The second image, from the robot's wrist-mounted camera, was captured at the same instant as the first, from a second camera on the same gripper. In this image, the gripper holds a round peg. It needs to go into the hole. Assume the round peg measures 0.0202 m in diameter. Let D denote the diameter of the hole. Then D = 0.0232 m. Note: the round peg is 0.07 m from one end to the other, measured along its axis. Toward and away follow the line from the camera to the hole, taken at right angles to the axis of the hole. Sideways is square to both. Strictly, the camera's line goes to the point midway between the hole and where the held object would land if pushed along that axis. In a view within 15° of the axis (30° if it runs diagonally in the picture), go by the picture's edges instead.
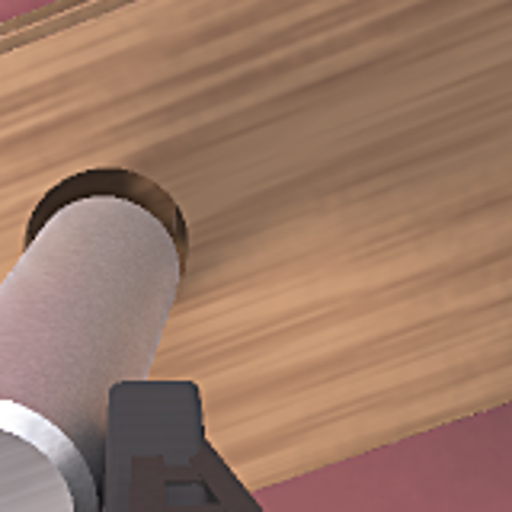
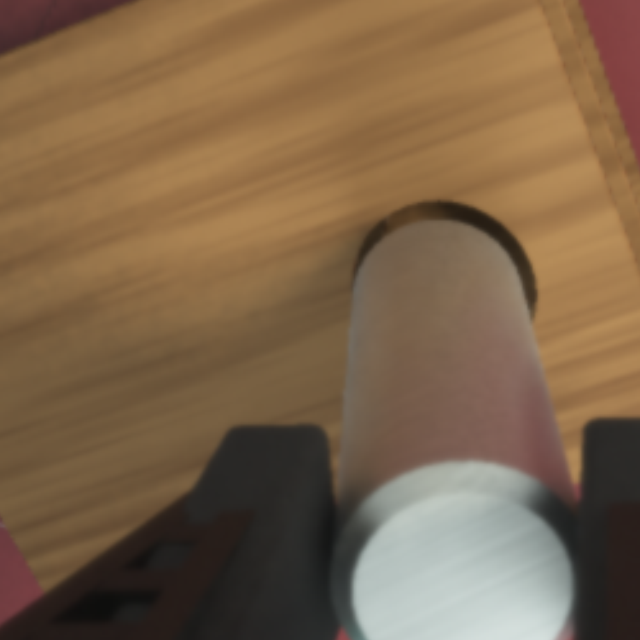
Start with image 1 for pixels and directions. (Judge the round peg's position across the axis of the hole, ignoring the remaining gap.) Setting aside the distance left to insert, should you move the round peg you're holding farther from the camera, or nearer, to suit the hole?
Nearer
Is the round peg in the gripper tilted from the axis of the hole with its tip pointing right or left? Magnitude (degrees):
right, 11 degrees
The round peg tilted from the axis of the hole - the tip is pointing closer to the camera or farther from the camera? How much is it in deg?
farther, 2 degrees
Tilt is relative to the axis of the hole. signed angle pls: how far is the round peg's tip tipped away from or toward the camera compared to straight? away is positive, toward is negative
+2°
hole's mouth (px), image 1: (106, 249)
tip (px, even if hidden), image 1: (107, 265)
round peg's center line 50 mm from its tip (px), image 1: (30, 414)
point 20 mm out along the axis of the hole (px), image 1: (113, 296)
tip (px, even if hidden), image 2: (437, 297)
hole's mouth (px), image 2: (443, 292)
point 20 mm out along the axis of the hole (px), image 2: (413, 348)
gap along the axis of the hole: 4.6 mm
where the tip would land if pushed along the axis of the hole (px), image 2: (444, 285)
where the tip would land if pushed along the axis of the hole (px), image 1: (106, 255)
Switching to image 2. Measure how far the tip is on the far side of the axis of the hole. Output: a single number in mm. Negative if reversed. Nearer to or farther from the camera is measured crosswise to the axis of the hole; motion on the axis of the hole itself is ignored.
-0.8
